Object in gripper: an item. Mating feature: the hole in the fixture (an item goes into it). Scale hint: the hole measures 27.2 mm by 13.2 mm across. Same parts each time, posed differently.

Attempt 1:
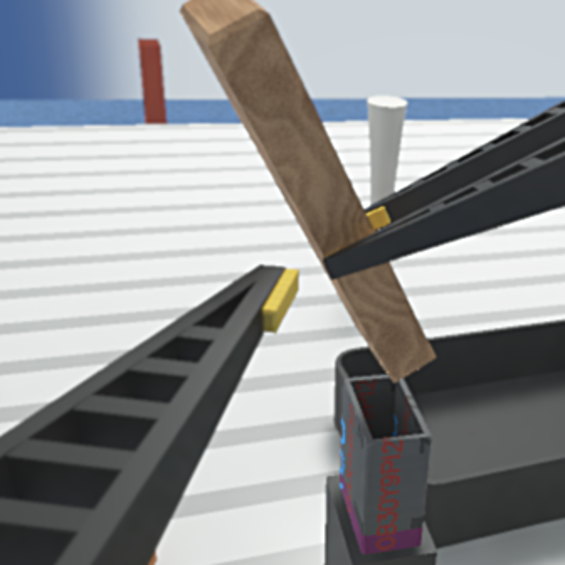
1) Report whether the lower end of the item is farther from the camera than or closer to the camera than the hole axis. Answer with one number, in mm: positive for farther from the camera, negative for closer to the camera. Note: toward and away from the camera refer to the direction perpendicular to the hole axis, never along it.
2.5
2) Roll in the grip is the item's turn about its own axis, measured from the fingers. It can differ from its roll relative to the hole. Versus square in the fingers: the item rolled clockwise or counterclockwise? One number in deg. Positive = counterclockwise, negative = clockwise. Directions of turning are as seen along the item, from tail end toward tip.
10
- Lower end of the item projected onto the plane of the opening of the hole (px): [392, 401]

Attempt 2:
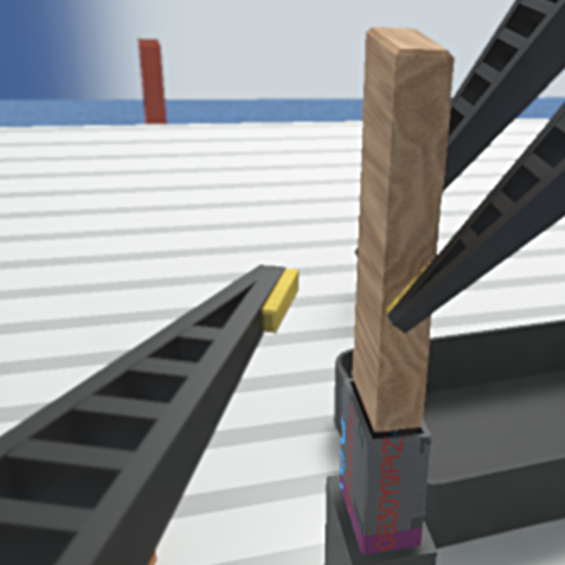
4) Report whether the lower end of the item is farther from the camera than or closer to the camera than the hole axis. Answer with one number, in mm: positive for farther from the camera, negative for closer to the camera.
0.0
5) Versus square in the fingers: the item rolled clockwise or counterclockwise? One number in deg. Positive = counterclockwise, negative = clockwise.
0
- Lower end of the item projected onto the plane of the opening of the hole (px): [385, 406]

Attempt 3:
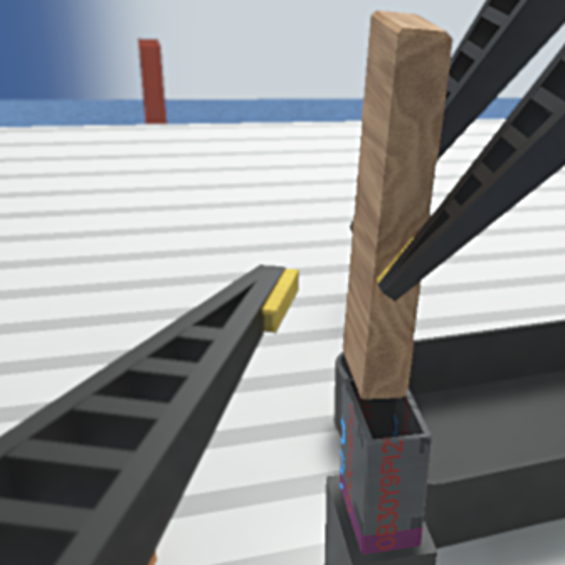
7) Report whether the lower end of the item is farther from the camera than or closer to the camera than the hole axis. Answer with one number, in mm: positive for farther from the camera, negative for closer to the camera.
11.4
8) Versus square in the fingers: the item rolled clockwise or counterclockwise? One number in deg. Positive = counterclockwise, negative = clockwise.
0
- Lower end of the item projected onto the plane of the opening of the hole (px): [372, 381]

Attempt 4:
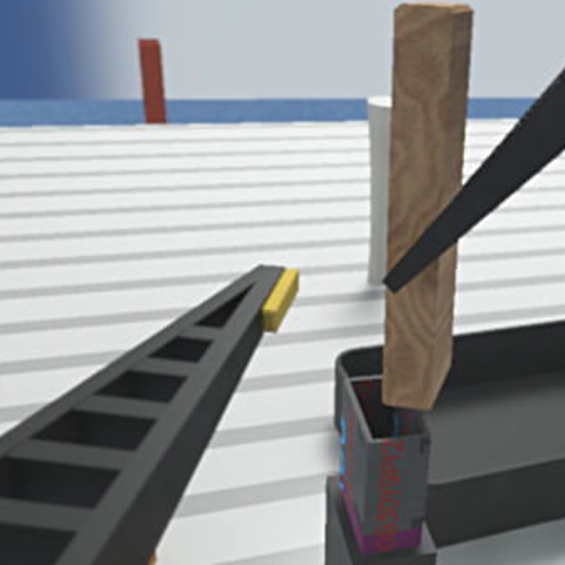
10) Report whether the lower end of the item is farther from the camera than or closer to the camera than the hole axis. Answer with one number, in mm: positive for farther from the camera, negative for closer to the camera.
-0.8
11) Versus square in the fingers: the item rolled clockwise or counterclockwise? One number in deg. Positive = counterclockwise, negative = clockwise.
0
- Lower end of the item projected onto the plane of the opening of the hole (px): [415, 410]
